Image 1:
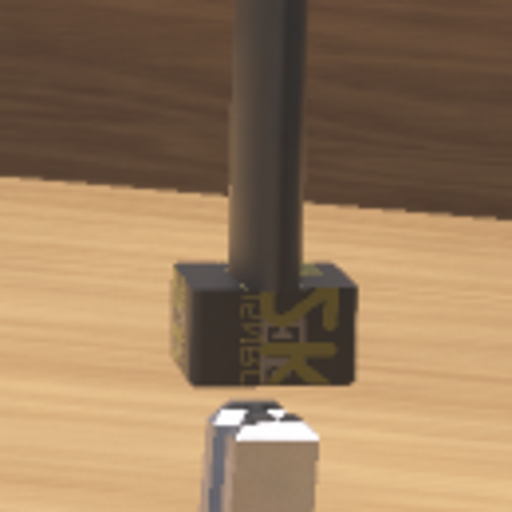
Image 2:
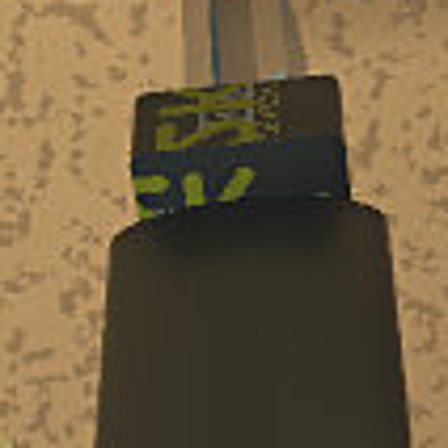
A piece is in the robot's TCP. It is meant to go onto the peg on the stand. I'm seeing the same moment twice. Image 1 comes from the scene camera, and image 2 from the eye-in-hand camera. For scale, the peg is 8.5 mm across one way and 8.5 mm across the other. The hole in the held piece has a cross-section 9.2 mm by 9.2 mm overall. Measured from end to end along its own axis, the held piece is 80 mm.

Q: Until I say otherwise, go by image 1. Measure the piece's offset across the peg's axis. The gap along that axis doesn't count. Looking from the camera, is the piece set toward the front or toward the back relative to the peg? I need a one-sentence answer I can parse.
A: It is set toward the back.

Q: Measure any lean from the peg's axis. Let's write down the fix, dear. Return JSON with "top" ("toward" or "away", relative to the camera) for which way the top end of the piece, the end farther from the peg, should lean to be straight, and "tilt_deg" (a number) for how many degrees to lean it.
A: {"top": "toward", "tilt_deg": 2}

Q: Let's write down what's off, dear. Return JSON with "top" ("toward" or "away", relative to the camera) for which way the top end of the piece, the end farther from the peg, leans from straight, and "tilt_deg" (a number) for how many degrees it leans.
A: {"top": "away", "tilt_deg": 2}

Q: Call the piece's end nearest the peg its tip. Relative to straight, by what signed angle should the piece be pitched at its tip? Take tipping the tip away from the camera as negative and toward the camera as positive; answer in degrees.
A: -2°

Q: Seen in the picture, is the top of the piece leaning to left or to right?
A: left

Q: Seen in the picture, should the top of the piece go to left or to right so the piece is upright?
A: right
